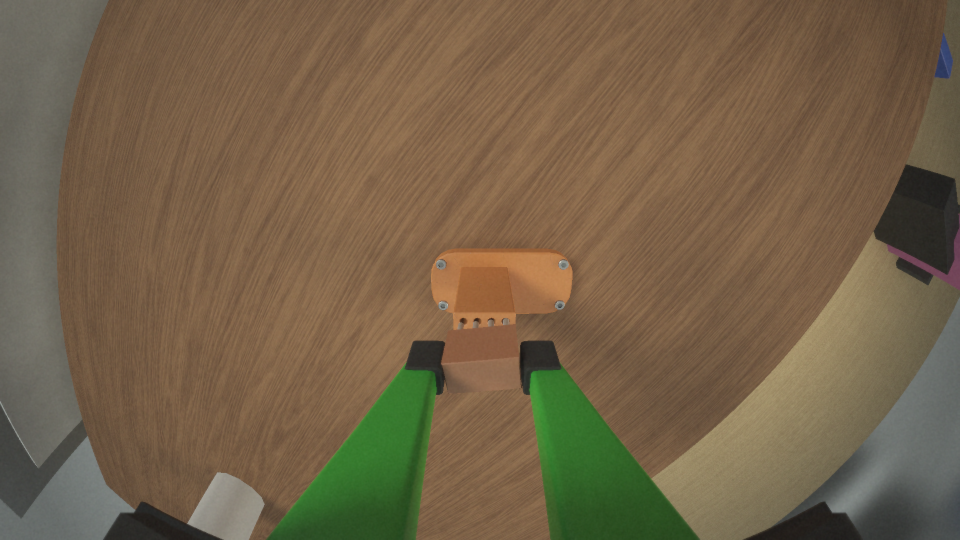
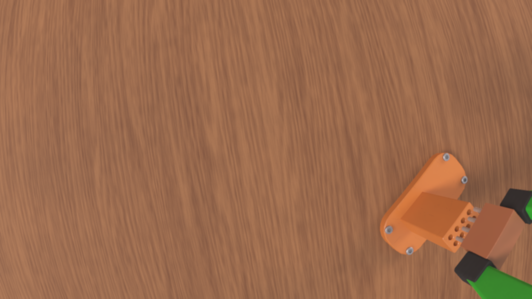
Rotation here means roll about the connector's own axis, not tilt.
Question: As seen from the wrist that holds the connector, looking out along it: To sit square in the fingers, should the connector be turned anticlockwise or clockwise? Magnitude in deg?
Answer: 7° clockwise

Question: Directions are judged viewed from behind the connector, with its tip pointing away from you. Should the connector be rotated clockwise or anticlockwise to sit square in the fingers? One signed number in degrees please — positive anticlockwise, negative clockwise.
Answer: -7

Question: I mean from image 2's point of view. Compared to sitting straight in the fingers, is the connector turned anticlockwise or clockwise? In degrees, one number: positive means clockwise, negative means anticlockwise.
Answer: -7

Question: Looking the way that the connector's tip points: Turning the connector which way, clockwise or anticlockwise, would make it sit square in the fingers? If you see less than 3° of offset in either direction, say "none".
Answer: clockwise
